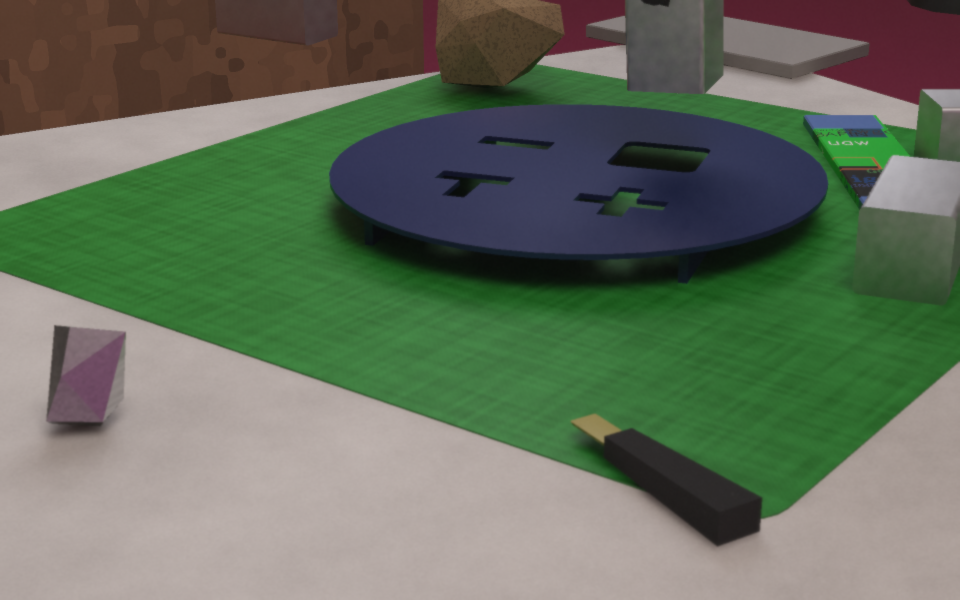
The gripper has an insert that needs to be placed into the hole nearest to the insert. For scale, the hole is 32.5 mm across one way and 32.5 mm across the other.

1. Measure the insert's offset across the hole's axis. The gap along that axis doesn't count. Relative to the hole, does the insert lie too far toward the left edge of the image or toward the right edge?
It lies too far toward the right edge.

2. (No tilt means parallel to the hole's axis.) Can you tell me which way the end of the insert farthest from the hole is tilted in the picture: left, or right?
Left

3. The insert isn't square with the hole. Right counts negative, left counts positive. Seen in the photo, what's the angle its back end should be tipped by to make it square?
-3°
